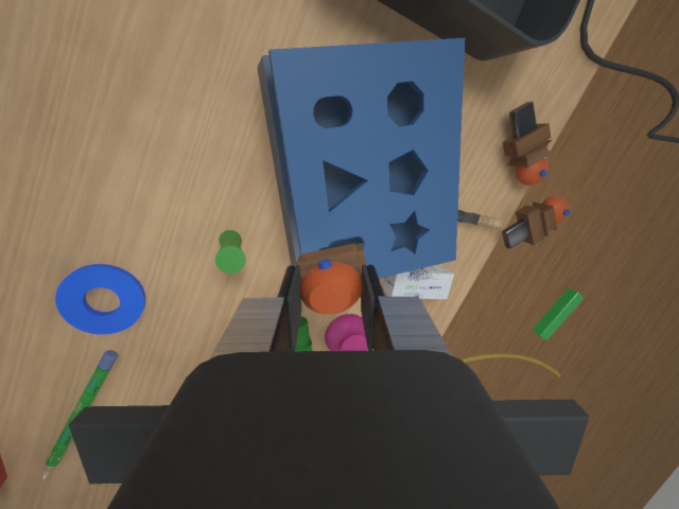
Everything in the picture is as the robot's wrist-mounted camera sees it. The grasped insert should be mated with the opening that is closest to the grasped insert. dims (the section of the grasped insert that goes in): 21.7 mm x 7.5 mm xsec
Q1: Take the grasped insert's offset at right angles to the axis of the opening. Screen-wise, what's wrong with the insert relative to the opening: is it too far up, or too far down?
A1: It's too far up on the screen.
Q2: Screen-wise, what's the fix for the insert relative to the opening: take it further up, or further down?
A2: Take it further down on the screen.
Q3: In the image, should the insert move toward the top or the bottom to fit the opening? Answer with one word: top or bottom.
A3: bottom
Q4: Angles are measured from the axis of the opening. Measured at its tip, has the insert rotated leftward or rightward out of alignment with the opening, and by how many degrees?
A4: Rightward, 18.5°
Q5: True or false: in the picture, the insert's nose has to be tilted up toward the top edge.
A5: True
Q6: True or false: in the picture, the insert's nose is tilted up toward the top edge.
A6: False
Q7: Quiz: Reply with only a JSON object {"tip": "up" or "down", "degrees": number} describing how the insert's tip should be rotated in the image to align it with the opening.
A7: {"tip": "up", "degrees": 3.2}
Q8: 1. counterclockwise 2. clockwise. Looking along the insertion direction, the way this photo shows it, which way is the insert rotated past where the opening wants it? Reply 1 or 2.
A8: 1
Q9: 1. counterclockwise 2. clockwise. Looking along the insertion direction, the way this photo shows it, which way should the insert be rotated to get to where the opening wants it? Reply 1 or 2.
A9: 2
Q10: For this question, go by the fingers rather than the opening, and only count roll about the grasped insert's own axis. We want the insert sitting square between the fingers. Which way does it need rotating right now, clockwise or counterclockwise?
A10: It needs rotating clockwise, by 11.9°.
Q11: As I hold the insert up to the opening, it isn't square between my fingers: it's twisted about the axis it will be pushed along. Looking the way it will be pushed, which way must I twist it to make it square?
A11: Clockwise
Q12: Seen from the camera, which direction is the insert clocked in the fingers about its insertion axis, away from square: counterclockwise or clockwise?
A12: counterclockwise
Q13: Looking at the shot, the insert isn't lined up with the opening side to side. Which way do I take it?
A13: Right
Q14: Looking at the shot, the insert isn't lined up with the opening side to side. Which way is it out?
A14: Left
